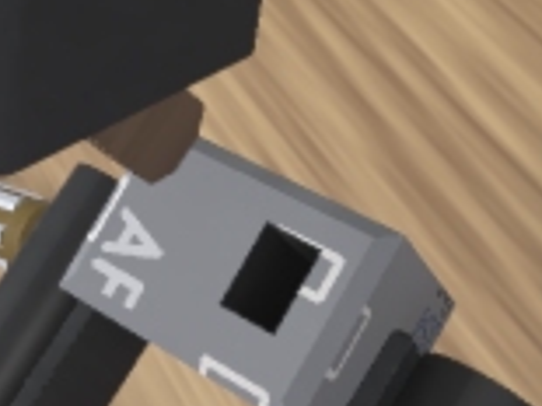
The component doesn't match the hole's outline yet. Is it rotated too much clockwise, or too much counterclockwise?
It's rotated too much clockwise.

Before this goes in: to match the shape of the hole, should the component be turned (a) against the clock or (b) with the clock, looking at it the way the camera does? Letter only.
a

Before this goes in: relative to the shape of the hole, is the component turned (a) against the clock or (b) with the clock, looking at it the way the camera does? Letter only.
b

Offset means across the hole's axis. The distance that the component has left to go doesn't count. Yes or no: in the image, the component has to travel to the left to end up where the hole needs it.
No

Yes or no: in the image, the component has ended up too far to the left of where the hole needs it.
Yes

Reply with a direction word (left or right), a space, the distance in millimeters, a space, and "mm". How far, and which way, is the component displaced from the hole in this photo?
left 4 mm

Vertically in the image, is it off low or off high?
High

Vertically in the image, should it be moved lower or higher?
Lower

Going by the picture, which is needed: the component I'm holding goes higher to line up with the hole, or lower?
lower
